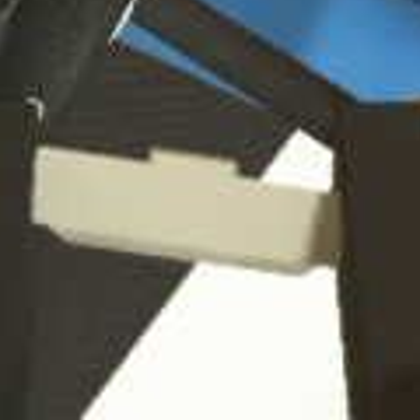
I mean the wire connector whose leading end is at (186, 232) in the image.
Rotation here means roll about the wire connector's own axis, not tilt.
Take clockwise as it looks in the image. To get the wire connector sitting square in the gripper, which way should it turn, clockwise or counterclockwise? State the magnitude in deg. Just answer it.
counterclockwise, 8.3°

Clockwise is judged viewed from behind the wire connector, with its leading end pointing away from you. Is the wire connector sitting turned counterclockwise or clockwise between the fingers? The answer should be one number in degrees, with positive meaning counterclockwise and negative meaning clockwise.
-8.3

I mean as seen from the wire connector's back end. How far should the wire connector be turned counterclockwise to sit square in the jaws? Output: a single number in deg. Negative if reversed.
8.3
